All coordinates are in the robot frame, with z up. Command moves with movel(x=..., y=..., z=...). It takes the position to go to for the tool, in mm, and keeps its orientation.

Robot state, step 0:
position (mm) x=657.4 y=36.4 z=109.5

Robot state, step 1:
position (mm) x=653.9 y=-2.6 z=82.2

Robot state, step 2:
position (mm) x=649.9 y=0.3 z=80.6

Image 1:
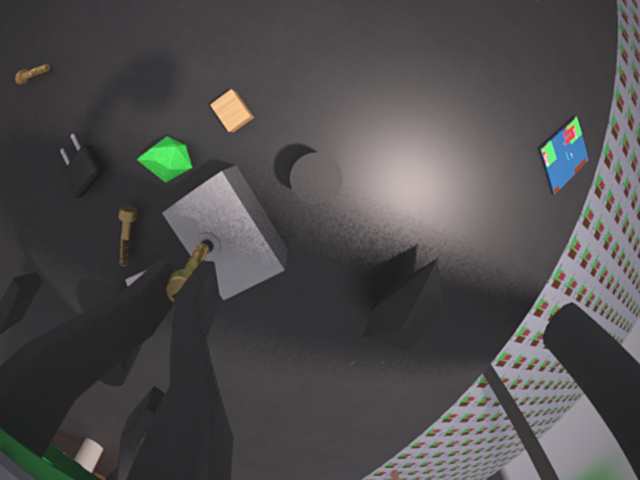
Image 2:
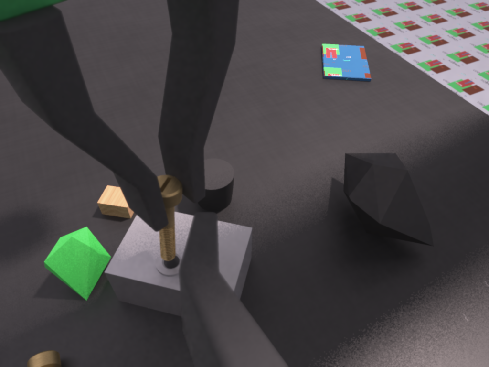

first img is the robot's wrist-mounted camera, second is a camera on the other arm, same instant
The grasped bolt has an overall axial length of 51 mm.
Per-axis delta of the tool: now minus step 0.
x=-7.5 y=-36.1 z=-28.9
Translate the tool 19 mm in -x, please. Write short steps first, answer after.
Now at x=649.9 y=0.3 z=80.6
Move by x=-19.0 y=0.0 z=0.0
x: 649.9 - 19.0 = 630.9
y: 0.3 + 0.0 = 0.3
z: 80.6 + 0.0 = 80.6
So: movel(x=630.9, y=0.3, z=80.6)
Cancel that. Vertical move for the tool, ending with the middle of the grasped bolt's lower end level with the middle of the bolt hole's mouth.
movel(x=649.9, y=0.3, z=74.9)
